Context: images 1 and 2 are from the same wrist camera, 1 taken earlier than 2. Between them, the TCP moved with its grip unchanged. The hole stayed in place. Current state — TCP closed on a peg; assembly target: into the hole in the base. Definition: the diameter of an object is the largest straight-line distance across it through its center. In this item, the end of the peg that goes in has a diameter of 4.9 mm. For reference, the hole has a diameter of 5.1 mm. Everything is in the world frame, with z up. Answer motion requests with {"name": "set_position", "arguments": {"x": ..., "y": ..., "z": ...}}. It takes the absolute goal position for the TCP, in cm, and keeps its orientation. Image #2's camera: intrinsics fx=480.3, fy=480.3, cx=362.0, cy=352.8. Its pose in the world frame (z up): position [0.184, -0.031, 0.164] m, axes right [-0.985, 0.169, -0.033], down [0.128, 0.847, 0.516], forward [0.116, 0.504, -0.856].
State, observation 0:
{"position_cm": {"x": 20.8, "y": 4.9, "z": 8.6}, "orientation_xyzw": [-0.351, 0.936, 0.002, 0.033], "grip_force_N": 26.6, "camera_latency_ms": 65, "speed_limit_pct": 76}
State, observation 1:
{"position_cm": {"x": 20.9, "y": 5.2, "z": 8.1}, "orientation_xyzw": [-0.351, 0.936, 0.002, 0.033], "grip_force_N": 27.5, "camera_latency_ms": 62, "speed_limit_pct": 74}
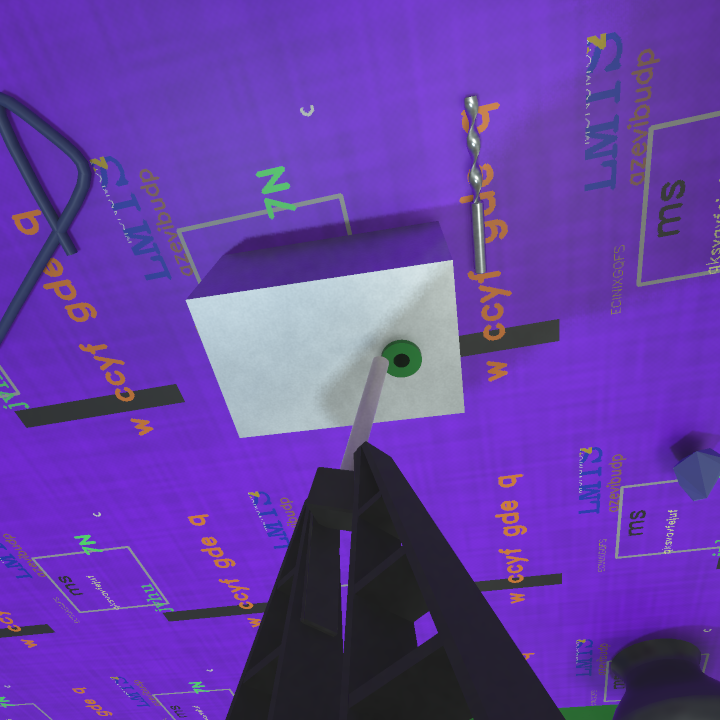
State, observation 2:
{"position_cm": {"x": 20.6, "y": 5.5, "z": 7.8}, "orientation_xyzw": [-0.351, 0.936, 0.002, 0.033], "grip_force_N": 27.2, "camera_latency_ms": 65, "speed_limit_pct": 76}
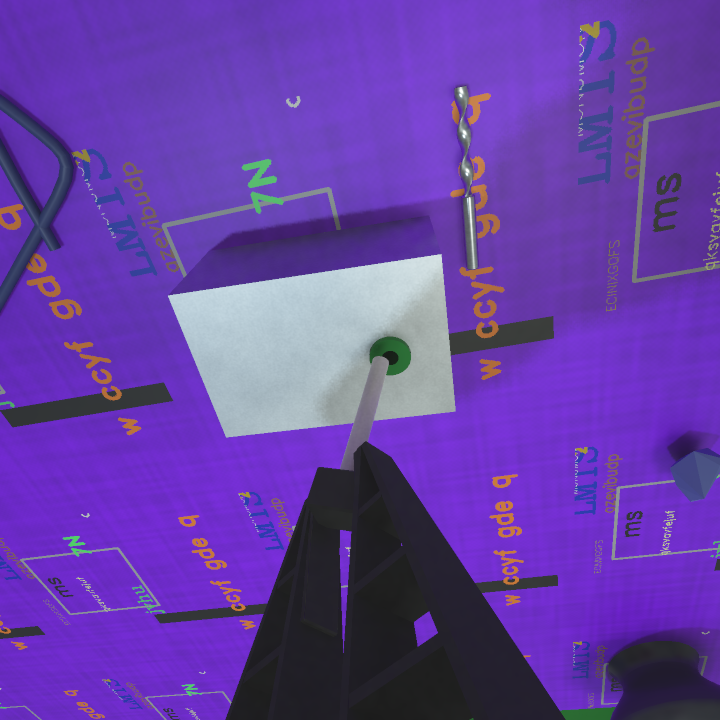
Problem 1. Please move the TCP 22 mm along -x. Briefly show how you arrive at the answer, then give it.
Now at {"x": 20.6, "y": 5.5, "z": 7.8}
Move by {"x": -2.2, "y": 0.0, "z": 0.0}
x: 20.6 - 2.2 = 18.4
y: 5.5 + 0.0 = 5.5
z: 7.8 + 0.0 = 7.8
=> {"name": "set_position", "arguments": {"x": 18.4, "y": 5.5, "z": 7.8}}
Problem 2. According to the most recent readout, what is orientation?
[-0.351, 0.936, 0.002, 0.033]
